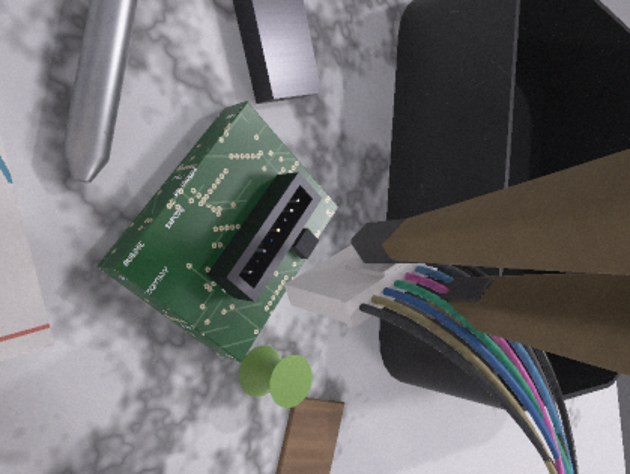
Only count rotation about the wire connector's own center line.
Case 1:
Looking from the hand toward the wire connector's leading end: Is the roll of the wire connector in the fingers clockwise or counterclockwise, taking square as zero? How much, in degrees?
clockwise, 14°

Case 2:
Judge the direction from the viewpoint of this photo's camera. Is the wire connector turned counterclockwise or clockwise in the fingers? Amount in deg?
clockwise, 14°

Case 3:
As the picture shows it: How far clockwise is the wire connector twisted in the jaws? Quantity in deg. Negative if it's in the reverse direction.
+14

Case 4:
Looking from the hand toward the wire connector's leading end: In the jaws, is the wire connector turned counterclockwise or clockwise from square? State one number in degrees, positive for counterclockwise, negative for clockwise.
-14
